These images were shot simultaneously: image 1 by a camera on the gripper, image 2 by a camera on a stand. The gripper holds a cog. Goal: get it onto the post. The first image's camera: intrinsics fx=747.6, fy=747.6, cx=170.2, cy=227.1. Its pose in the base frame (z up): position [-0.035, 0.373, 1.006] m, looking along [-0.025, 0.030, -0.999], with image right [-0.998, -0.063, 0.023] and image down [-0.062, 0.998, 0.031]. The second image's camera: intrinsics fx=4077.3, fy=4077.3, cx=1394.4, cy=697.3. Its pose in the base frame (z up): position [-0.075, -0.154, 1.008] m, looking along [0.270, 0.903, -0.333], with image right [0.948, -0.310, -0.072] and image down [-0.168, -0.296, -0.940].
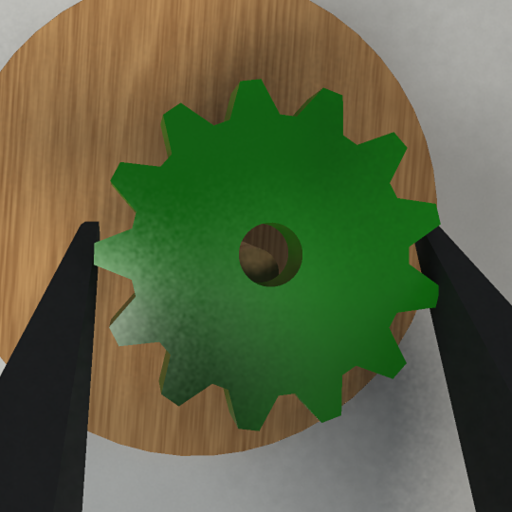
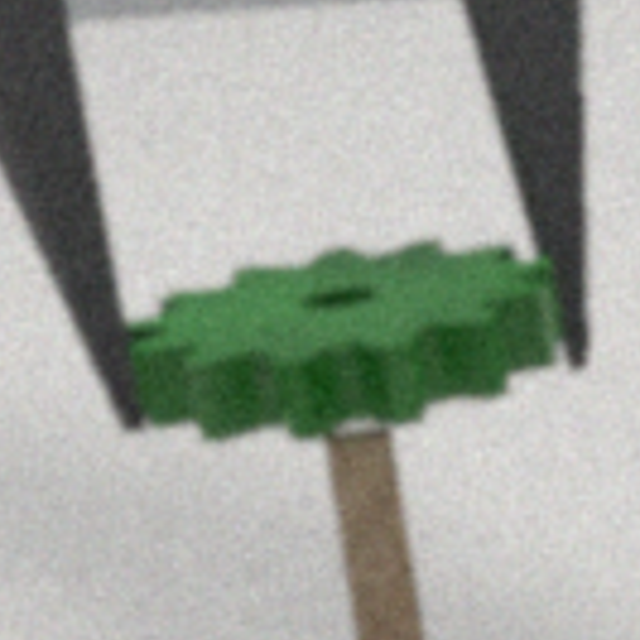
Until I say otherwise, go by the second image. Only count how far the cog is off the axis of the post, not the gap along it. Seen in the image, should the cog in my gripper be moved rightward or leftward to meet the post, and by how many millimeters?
Leftward, 0.8 mm
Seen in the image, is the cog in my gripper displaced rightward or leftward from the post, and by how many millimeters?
Rightward, 0.8 mm
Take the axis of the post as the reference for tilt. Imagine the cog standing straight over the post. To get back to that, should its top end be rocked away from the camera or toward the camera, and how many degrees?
Away from the camera, 2 degrees.
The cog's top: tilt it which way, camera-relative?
Away from the camera.
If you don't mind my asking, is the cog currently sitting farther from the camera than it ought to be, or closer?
closer
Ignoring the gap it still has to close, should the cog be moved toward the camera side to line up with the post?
No
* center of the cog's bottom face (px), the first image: (259, 252)
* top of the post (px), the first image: (253, 273)
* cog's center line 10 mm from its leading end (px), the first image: (270, 254)
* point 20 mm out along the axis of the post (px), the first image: (271, 285)
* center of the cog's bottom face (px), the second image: (354, 375)
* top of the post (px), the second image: (357, 436)
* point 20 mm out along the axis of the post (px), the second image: (333, 288)
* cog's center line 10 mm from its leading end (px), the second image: (340, 302)
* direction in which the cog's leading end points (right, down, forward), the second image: [0.09, 0.92, 0.38]
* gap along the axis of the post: 9.1 mm
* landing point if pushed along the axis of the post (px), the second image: (365, 443)
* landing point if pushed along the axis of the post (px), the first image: (252, 249)
